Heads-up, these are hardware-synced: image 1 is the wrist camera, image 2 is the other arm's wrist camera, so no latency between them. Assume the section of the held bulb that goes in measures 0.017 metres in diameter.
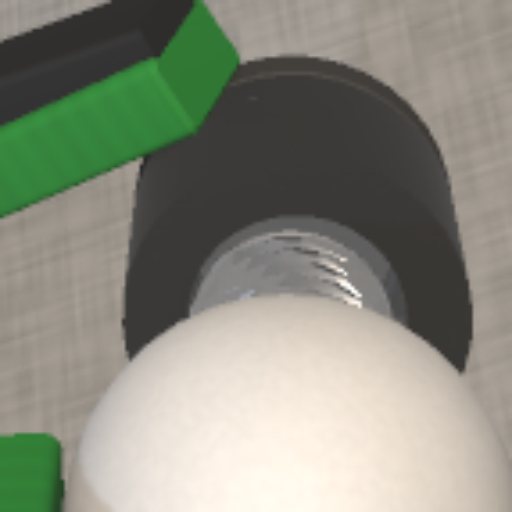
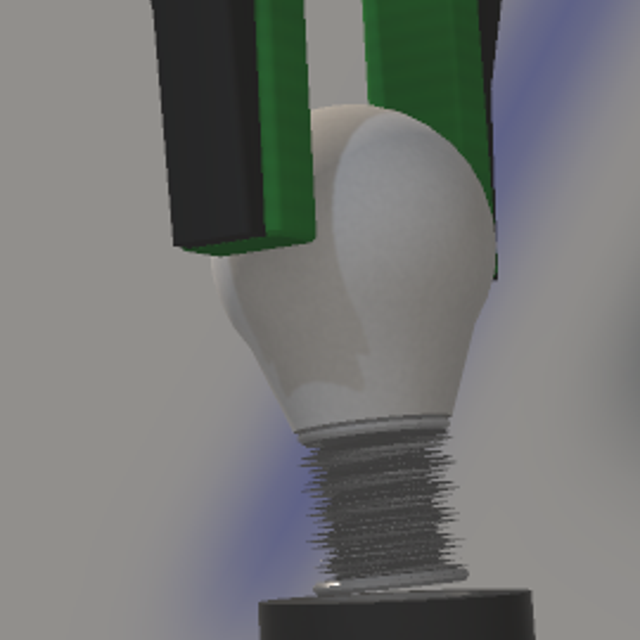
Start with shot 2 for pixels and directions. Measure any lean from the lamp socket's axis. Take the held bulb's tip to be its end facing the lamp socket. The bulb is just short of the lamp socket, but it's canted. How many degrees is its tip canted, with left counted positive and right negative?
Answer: -3.3°
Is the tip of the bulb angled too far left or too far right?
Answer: Too far right
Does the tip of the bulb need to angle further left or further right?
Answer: Further left
